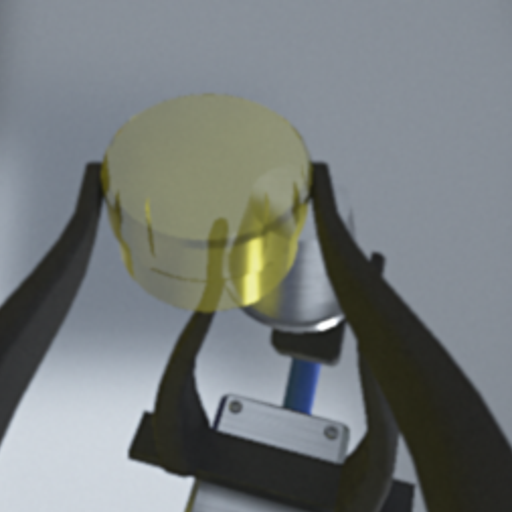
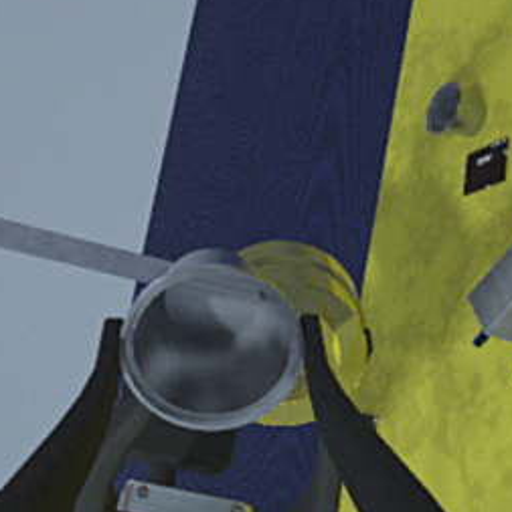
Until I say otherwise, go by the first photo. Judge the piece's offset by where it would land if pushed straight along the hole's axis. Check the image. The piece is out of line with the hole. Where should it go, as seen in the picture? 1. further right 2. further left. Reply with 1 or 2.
2
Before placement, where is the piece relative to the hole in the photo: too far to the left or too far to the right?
It's too far to the right.
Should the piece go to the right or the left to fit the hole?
It should go to the left.
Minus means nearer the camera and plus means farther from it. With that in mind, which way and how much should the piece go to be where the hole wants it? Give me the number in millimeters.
-13.2 mm
